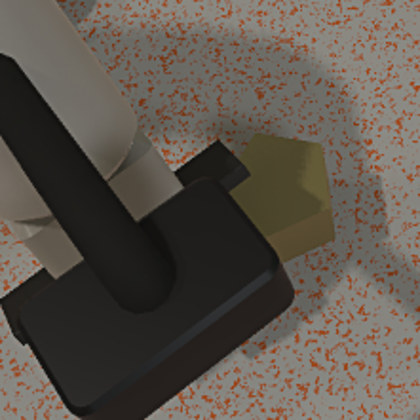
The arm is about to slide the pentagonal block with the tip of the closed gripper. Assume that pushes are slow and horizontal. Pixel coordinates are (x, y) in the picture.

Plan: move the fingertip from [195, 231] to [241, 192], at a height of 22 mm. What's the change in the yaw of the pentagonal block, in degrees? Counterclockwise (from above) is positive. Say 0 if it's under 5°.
-24
